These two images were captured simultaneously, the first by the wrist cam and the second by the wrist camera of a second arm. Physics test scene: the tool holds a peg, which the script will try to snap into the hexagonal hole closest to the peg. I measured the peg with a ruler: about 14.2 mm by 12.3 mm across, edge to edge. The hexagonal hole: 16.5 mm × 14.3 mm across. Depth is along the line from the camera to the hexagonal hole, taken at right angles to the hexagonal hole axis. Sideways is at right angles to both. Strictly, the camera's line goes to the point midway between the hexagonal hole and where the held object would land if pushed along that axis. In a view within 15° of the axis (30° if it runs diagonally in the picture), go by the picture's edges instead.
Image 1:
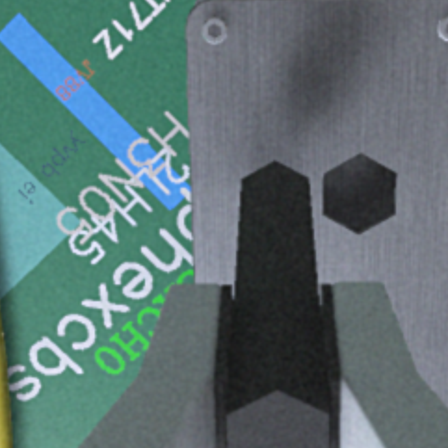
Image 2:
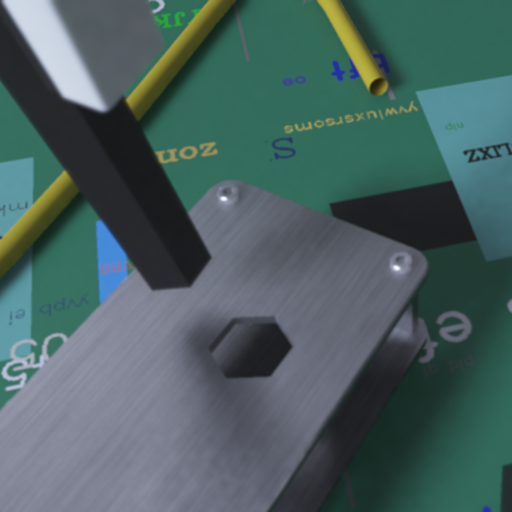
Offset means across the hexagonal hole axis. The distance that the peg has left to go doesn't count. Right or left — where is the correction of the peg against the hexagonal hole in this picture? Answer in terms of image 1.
Right
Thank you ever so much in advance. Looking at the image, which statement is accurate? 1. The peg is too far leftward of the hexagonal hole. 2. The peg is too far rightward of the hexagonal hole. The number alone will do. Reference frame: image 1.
1
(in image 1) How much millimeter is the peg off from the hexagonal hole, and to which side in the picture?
15.5 mm to the left
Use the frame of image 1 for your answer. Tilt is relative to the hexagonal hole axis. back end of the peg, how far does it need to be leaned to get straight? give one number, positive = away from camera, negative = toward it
-8°
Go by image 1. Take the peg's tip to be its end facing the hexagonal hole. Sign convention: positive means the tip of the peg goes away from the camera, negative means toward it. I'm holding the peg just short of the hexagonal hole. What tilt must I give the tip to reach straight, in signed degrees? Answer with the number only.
8
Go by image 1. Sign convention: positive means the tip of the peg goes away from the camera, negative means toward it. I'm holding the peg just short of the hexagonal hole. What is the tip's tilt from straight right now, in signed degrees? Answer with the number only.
-8
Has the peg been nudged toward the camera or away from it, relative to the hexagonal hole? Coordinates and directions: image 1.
Toward it
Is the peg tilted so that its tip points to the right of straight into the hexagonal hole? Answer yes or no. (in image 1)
yes
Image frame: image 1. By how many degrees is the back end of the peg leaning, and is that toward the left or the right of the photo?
2°, toward the left.
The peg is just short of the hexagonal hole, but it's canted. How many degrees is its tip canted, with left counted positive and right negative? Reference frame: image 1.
-2°
